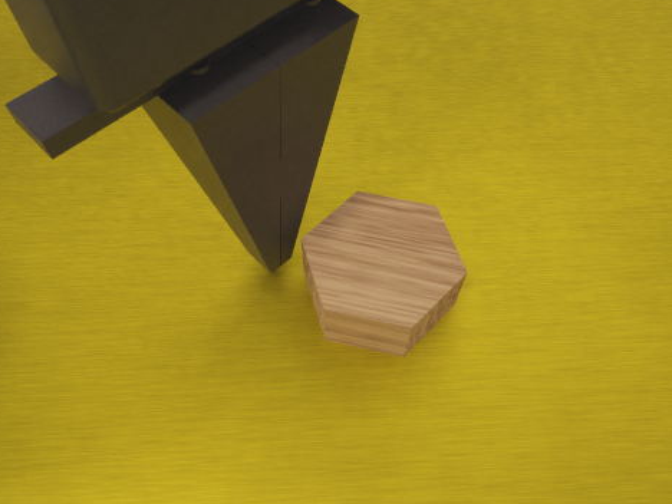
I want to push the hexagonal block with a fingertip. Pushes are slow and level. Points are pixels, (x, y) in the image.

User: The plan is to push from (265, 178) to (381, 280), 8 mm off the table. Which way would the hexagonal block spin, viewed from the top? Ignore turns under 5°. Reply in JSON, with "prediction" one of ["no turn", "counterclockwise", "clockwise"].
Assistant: {"prediction": "no turn"}
